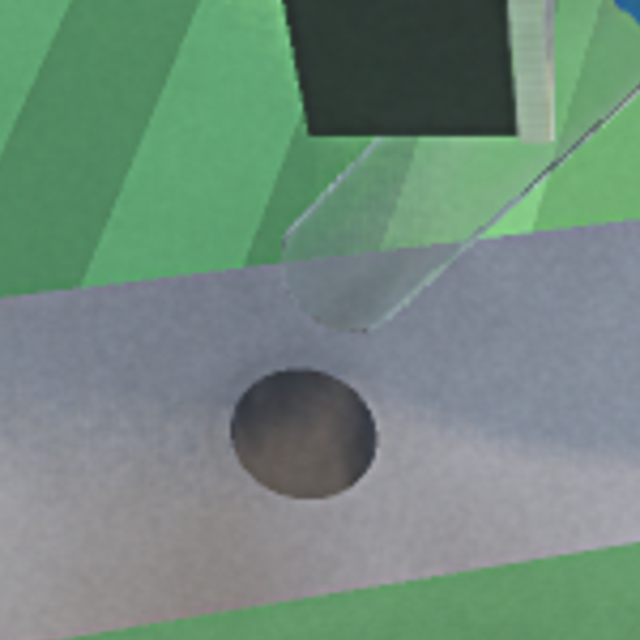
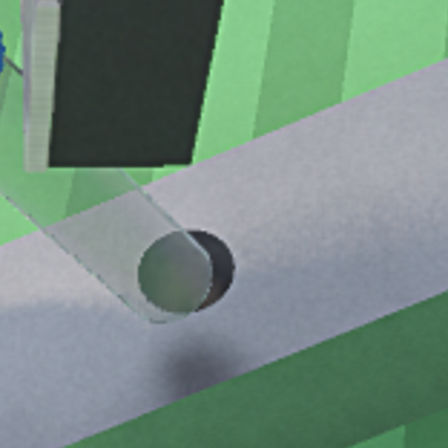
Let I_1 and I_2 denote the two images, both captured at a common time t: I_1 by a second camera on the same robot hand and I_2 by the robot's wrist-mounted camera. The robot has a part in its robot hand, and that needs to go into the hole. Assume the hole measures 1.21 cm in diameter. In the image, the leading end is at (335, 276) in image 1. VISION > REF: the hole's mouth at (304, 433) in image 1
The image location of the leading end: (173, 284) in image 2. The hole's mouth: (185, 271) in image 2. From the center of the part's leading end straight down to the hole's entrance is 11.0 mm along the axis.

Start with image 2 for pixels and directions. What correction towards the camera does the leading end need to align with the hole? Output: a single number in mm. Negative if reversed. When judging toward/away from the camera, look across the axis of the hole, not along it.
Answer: -8.2
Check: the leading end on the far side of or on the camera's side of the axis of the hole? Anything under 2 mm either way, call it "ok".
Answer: Camera's side
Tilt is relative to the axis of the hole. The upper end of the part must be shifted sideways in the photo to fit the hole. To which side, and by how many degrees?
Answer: Right, 18°
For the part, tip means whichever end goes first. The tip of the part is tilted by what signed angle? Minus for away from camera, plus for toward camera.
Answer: +3°
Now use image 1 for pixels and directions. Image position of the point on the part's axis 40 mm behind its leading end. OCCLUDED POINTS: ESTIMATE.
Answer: (607, 17)
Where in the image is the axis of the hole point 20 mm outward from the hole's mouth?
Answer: (343, 309)
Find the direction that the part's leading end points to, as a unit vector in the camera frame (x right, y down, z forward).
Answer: [-0.53, 0.44, 0.73]
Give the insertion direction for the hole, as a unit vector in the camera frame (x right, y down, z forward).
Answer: [-0.23, 0.51, 0.83]
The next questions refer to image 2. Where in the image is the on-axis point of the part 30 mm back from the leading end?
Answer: (39, 160)
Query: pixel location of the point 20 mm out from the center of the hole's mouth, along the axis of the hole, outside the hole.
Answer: (159, 181)
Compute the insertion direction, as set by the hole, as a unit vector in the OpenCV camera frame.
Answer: [0.29, 0.51, 0.81]
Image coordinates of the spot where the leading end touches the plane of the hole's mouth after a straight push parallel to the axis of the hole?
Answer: (188, 330)
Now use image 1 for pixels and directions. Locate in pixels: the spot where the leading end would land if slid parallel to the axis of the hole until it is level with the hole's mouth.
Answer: (315, 345)
